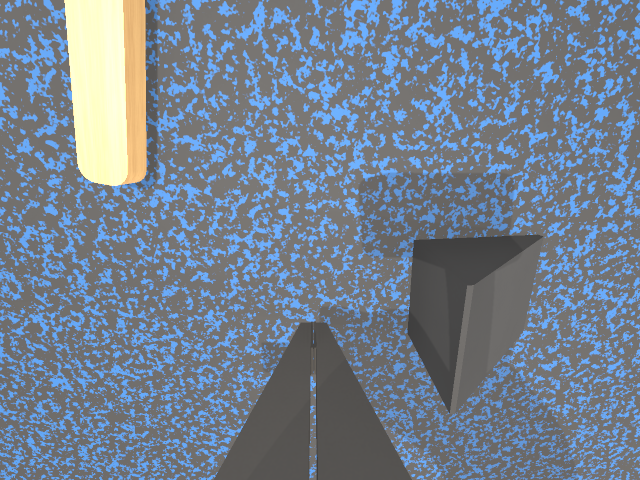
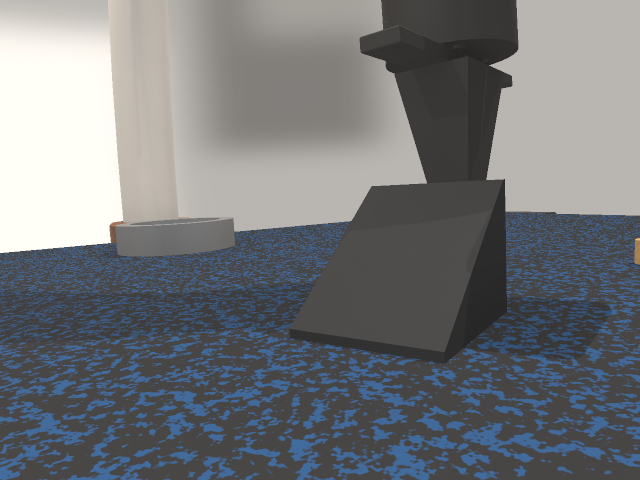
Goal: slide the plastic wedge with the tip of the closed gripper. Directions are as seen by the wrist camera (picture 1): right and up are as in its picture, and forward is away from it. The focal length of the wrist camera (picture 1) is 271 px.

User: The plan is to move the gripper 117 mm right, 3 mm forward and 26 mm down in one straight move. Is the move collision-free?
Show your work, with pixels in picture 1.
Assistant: Path of the gripper's tip: (313, 333) to (582, 391)
Height above the table: 21 mm to 27 mm
After 39 mm, a finger hits the plastic wedge at (455, 379).
Answer: No.

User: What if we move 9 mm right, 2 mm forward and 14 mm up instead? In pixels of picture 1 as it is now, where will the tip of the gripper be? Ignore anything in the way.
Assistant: (333, 298)

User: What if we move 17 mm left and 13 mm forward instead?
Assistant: (277, 324)

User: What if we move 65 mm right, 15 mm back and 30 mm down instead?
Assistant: (488, 430)
